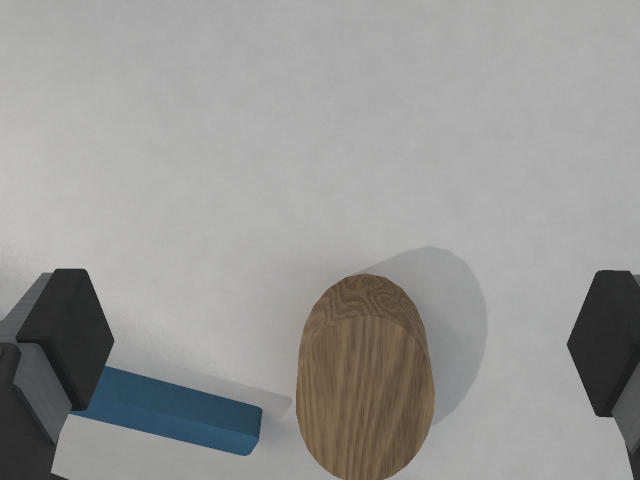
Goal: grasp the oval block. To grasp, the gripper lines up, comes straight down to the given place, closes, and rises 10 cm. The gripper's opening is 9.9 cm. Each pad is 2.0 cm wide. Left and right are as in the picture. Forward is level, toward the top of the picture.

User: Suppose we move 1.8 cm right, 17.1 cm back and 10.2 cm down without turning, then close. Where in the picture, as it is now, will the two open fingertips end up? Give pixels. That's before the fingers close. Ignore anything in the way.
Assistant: (274, 387) and (454, 388)

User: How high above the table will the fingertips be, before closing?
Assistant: 1.7 cm

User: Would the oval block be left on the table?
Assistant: No.
